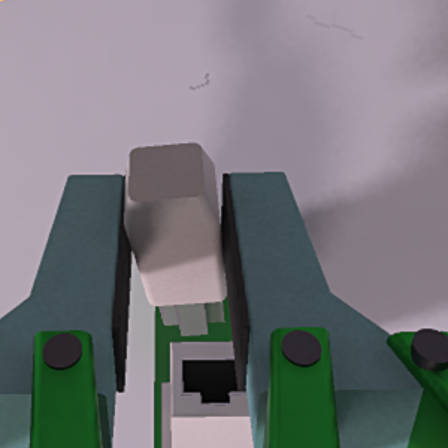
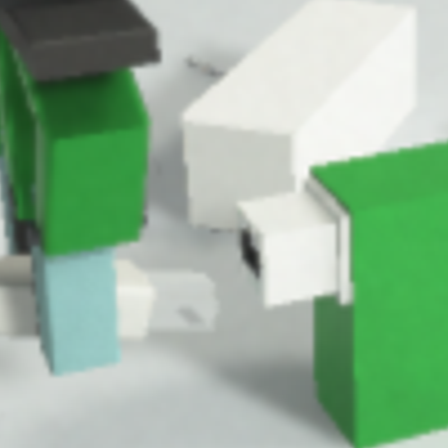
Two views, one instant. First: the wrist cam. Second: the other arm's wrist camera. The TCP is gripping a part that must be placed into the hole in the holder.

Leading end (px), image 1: (193, 307)
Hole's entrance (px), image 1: (213, 375)
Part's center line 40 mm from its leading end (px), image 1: (171, 197)
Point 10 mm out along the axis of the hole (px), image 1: (214, 341)
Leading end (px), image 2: (204, 302)
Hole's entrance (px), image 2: (250, 254)
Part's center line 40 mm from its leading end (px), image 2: (16, 296)
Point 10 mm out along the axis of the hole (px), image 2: (204, 264)
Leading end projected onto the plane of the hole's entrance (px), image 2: (257, 290)
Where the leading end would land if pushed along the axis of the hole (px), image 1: (193, 346)
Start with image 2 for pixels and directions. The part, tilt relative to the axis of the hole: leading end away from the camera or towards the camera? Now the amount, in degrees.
Away, 14°
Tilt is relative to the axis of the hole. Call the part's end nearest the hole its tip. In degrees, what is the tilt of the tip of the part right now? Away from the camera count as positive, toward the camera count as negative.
+14°
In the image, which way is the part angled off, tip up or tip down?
Tip down
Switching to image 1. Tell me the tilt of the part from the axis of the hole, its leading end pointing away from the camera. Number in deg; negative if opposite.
18
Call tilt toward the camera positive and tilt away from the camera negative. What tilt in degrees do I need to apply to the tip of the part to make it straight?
+18°
